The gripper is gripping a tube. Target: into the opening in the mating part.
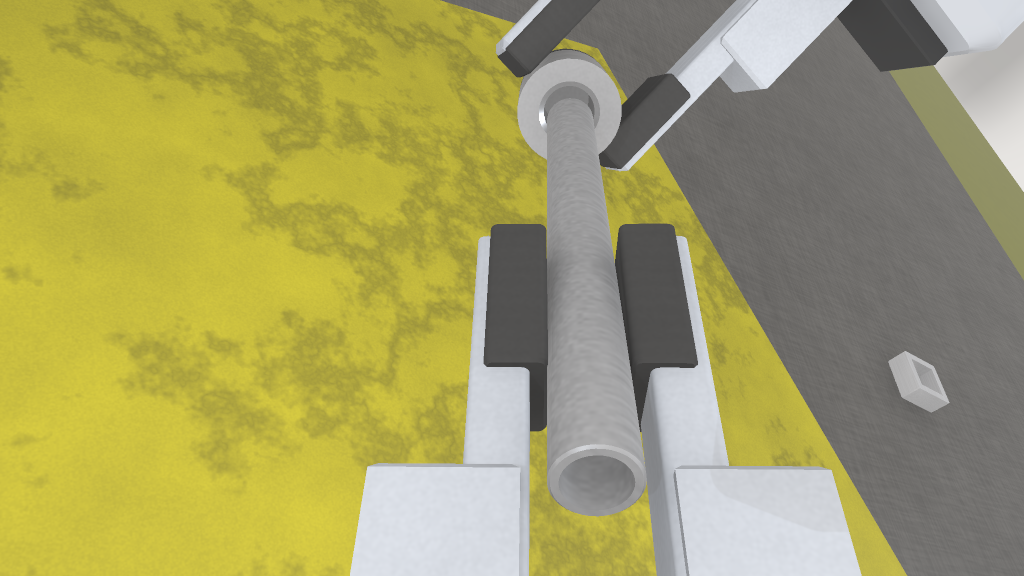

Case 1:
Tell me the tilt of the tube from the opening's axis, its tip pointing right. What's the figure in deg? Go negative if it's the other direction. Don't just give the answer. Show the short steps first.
Tip at (570, 120)
50 mm back along its center line: (576, 211)
If it were straight, that would be at (581, 168)
The difference has a component of 3.3 px left
At about 5.45 px/mm, that's 3.3 / 5.45 = 0.6 mm
Its tail end leans asin(0.6 / 50) = 1° that way, so its tip points right
So: 1
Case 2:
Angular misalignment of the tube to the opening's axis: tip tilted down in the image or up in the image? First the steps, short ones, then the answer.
Tip at (570, 120)
50 mm back along its center line: (576, 211)
If it were straight, that would be at (581, 168)
The difference has a component of 44.9 px down in the image
At about 5.31 px/mm, that's 44.9 / 5.31 = 8.5 mm
Its tail end leans asin(8.5 / 50) = 10° that way, so its tip points up in the image
So: Up
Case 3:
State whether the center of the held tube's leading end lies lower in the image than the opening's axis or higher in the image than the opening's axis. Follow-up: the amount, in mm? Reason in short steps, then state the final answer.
Tip at (570, 120), opening at (569, 112)
Gap along the axis ≈ 1.8 mm
Pushed straight in, it lands at (569, 119)
Its miss has a component of 6.7 px down in the image
Scale that way ≈ 4.16 px/mm
Offset = 6.7 / 4.16 = 1.6 mm
So: Lower, 1.6 mm
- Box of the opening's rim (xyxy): [544, 86, 594, 137]
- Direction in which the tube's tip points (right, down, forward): [0.04, -0.52, 0.85]
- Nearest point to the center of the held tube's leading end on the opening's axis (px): (569, 113)
